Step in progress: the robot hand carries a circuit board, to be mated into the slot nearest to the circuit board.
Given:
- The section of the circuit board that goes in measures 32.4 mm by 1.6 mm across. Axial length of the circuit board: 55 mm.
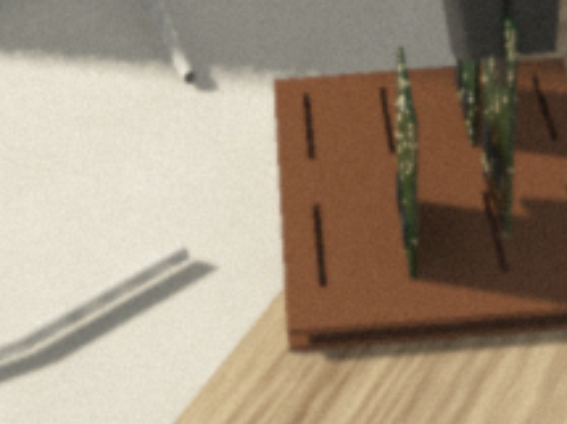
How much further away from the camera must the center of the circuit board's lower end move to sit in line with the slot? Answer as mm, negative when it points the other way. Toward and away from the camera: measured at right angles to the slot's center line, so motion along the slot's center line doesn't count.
0.2
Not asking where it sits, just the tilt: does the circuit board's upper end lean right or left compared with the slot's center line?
left
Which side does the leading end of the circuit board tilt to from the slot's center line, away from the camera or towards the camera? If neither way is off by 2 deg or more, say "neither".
towards
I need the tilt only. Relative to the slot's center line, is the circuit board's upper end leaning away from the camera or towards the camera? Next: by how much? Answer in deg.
away, 10 deg
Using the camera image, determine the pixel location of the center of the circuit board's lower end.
[495, 204]
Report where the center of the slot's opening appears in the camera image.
[494, 230]
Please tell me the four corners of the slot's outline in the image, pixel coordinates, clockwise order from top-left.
[481, 191], [489, 190], [509, 272], [500, 273]
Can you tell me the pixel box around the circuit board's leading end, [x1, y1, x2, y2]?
[482, 174, 511, 237]
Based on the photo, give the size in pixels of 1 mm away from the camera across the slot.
2.5
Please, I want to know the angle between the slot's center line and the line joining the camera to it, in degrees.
49 deg
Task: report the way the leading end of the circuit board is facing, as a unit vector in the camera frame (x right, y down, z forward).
[0.05, 0.81, 0.59]
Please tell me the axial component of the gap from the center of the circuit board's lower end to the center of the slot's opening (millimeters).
9.0 mm
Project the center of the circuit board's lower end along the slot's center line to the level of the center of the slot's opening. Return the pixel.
[494, 230]
